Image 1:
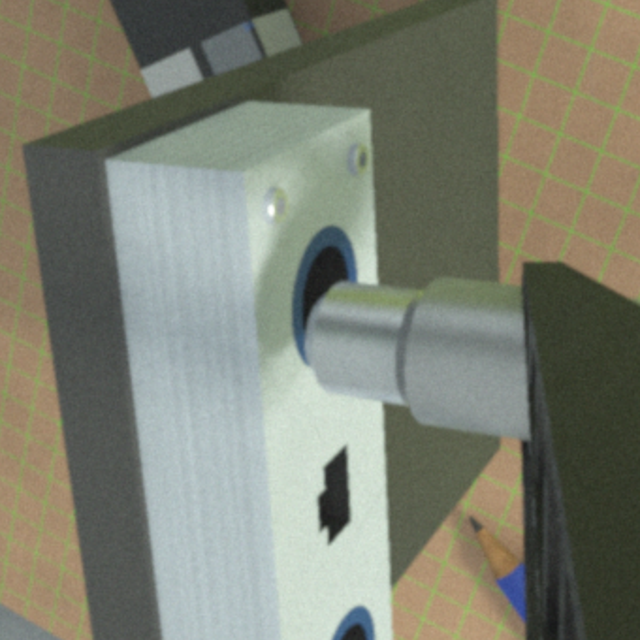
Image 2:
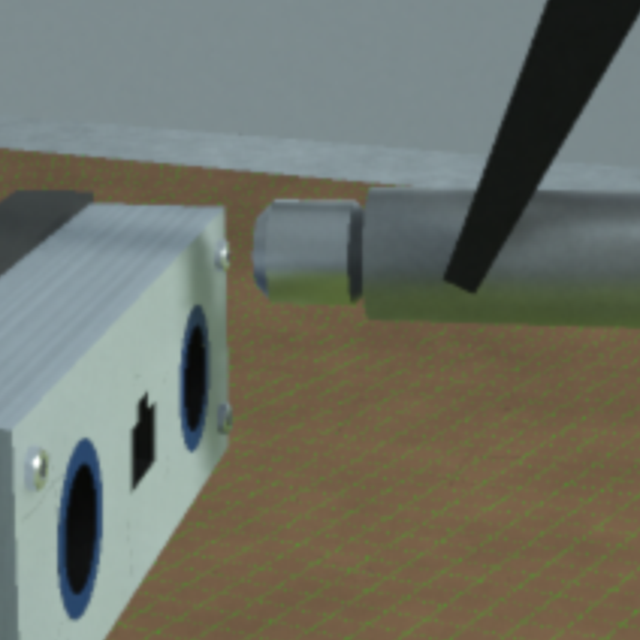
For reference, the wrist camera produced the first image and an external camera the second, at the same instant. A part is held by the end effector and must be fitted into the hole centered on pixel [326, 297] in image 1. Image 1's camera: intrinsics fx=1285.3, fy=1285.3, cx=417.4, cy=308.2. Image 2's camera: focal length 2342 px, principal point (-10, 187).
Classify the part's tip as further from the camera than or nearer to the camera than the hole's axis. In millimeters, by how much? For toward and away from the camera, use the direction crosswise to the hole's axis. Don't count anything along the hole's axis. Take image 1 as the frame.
nearer, 15.9 mm
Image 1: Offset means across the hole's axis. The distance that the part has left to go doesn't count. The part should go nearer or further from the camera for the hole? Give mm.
Further, 15.9 mm.
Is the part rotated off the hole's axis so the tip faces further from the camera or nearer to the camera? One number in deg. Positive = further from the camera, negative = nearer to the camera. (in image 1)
1
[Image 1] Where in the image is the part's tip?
(323, 335)
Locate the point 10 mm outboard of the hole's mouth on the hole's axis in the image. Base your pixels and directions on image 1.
(396, 306)
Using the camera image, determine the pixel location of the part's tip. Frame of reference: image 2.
(259, 251)
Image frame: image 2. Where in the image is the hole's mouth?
(194, 378)
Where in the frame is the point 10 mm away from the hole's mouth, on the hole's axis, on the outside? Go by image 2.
(272, 381)
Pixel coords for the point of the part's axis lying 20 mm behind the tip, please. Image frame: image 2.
(419, 254)
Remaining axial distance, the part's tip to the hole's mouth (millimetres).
8.1 mm
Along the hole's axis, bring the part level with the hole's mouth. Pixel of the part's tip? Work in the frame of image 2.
(196, 249)
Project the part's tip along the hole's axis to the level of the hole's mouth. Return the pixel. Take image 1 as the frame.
(262, 327)
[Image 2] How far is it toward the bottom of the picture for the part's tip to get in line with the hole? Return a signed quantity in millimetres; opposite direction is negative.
16.4
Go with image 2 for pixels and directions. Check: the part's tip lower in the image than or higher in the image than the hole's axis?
higher
